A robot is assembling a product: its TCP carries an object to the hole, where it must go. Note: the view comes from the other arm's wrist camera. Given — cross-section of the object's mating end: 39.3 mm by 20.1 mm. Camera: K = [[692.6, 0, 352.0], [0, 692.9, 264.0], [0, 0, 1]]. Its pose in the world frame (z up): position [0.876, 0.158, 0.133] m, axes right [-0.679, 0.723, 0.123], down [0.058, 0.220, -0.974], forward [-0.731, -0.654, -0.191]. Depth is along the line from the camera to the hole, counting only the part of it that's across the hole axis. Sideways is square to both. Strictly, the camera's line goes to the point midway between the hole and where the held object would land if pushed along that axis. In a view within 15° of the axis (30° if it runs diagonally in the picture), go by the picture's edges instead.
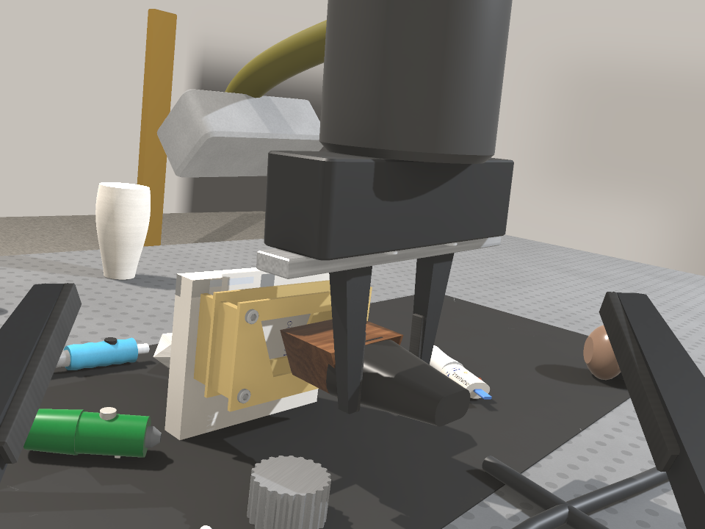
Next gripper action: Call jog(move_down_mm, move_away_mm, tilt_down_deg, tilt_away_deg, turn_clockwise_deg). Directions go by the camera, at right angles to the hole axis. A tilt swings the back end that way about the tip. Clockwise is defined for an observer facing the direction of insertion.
jog(1.5, -4.3, -1, 2, 3)

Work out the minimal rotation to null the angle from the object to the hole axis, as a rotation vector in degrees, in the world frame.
[0, 0, 2]

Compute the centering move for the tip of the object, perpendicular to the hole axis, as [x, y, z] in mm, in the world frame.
[4.5, 0.0, 0.4]

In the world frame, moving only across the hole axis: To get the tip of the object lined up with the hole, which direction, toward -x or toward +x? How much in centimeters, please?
0.45 cm +x
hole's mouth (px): (301, 343)
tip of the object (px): (314, 344)
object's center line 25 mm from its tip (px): (356, 363)
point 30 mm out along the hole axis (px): (354, 366)
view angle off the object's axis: 46°
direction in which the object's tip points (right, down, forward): [-0.69, -0.22, 0.69]
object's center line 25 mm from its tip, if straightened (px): (358, 363)
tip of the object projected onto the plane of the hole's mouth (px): (309, 342)
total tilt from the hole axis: 2°
